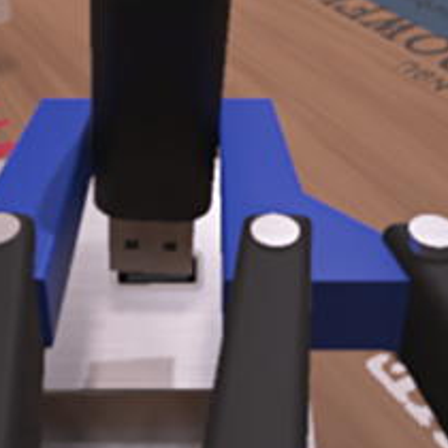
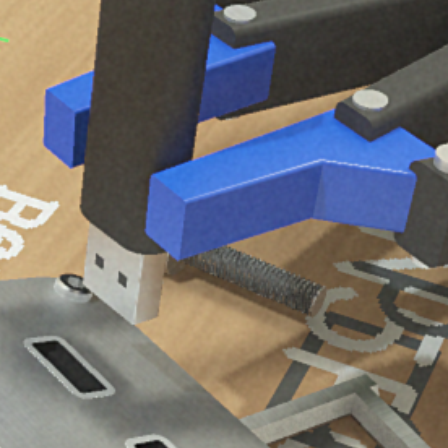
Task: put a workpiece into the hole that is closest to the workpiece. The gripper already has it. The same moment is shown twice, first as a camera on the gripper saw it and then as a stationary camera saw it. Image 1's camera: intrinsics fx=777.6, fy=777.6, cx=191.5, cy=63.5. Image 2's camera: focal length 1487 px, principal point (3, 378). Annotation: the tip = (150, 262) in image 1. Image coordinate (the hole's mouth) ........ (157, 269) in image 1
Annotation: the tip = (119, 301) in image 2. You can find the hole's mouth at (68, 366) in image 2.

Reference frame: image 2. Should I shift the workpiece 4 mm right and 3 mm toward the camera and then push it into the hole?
No. That move goes the wrong way. Tilt the workpiece's back end 11° right and 7° away from the camera, pivoting on its tip. Shift the workpiece 4 mm left and 3 mm toward the camera. Then slide it straight in.
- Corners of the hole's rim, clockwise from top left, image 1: (118, 255), (196, 255), (196, 284), (116, 284)
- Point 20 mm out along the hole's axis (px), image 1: (150, 196)
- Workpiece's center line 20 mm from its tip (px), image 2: (135, 174)
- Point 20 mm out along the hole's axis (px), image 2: (112, 245)
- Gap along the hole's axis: 11 mm
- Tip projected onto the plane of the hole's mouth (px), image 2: (96, 363)
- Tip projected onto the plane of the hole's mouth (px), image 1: (154, 298)
